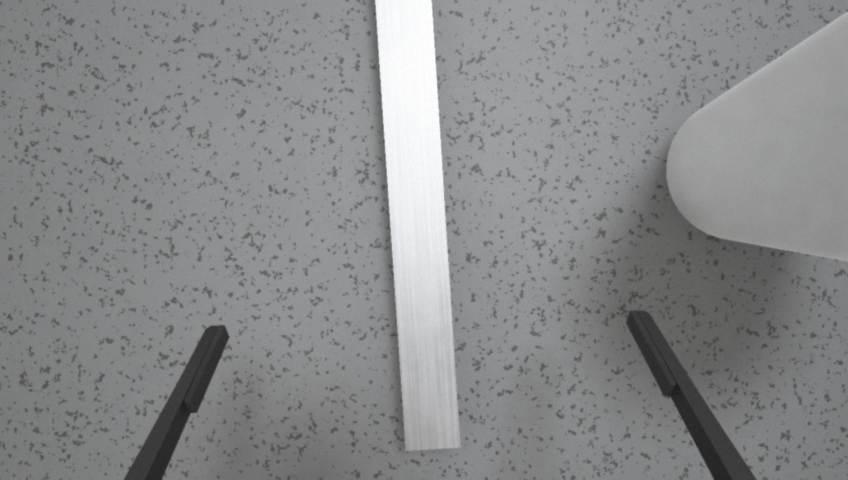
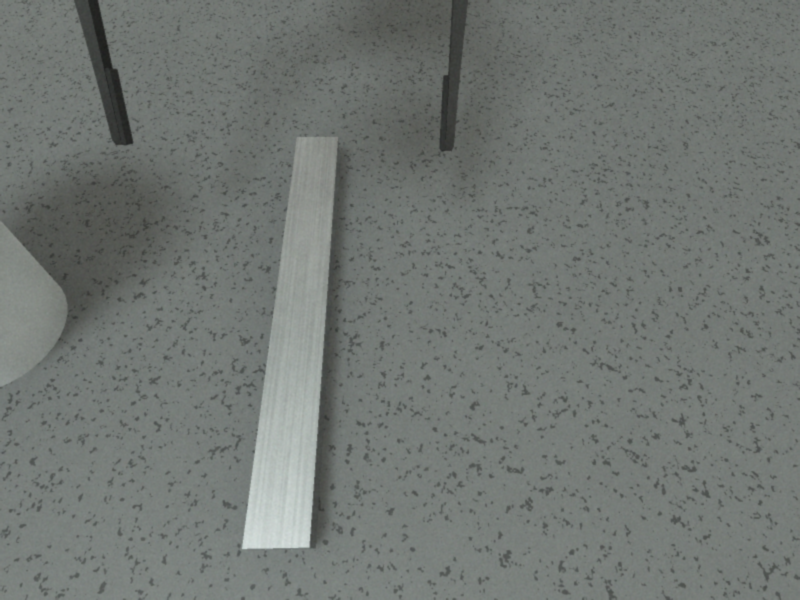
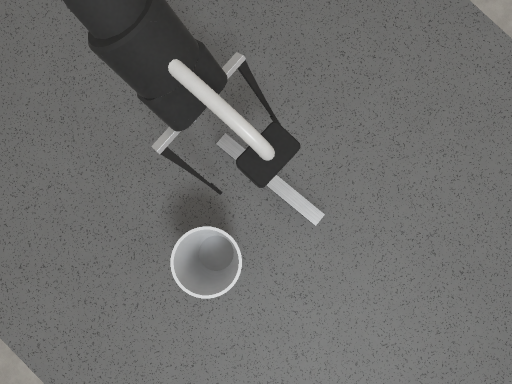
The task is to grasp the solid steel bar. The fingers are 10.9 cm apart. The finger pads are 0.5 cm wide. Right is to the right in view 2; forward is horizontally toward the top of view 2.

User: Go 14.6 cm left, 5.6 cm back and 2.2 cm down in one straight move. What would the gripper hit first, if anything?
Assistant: The cup
